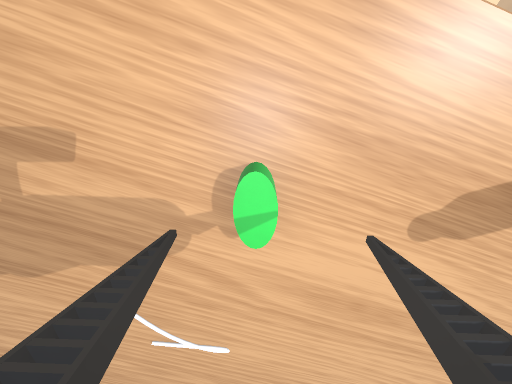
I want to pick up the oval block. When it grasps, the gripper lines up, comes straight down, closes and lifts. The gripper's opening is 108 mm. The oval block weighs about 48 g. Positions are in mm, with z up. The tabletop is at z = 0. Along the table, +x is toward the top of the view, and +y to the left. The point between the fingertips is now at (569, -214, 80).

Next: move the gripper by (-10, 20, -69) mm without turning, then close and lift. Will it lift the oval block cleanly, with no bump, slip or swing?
Yes.

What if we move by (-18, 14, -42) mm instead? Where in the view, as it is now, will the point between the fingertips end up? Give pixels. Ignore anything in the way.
(249, 223)

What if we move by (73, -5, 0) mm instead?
(287, 97)

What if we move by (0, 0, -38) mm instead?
(269, 205)

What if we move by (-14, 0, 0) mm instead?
(270, 255)

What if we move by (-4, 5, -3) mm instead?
(261, 238)

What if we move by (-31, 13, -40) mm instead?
(250, 239)

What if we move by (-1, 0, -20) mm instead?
(269, 219)

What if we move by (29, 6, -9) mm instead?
(261, 183)
